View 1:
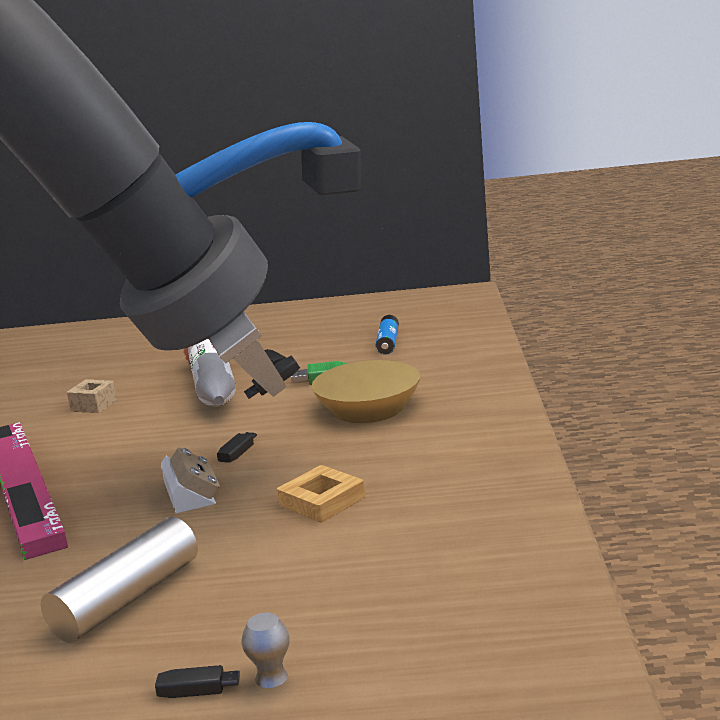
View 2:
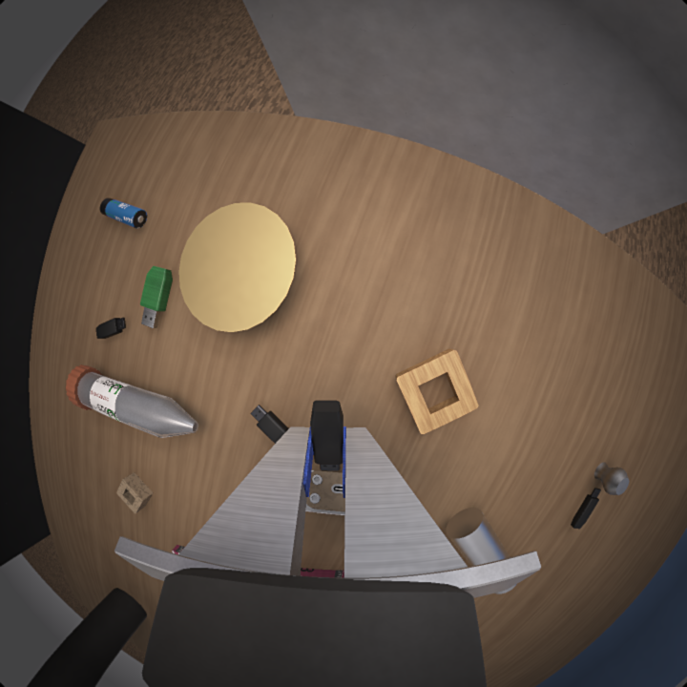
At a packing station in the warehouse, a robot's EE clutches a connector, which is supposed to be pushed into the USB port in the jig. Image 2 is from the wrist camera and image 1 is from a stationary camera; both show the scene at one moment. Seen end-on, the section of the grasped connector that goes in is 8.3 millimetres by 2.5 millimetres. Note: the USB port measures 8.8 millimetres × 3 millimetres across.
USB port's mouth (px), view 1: (200, 467)
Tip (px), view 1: (246, 395)
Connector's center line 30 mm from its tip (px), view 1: (290, 365)
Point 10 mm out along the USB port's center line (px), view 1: (209, 452)
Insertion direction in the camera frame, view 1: [-0.54, 0.84, 0.10]
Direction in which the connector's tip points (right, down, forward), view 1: [-0.82, 0.56, -0.08]
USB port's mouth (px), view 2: (341, 489)
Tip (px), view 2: (330, 468)
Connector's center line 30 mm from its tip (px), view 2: (326, 414)
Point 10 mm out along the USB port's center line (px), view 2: (339, 486)
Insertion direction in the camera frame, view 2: [0.06, 0.60, 0.80]
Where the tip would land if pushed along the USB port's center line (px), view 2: (339, 488)
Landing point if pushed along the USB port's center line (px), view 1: (200, 466)
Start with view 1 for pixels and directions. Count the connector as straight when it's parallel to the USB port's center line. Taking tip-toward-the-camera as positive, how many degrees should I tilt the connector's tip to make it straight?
-9 degrees
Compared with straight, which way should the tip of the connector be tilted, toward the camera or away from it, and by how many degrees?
Away from the camera, 9°
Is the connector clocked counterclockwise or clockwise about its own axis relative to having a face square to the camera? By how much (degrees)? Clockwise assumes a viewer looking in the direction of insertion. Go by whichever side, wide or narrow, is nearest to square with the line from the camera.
Unclear from this view: somewhere between 22 degrees counterclockwise and 54 degrees counterclockwise. A closer look or another angle would help.
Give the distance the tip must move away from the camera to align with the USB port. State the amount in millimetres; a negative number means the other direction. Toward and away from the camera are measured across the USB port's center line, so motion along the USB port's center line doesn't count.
-1
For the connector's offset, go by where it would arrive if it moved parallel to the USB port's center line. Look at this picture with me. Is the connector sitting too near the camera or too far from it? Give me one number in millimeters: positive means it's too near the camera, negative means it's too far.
-1 mm
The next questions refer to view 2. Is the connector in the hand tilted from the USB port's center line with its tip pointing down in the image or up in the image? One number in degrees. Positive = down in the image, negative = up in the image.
25
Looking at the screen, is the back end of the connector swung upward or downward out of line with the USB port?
upward
